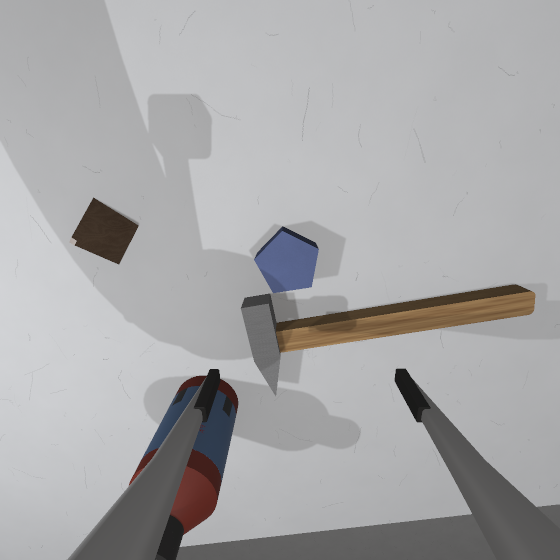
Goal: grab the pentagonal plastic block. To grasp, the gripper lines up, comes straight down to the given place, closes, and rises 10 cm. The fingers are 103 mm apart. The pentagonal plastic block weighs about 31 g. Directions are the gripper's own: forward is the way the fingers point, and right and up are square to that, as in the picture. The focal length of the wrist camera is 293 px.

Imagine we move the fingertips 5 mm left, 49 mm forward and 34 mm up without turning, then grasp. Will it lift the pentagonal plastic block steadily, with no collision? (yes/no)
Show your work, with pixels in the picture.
Open fingertips: (224, 292) and (368, 291)
Their height above the table: 32 mm
Way in: clear.
Between the pads: nothing. They close 8 mm short of it.
Answer: no
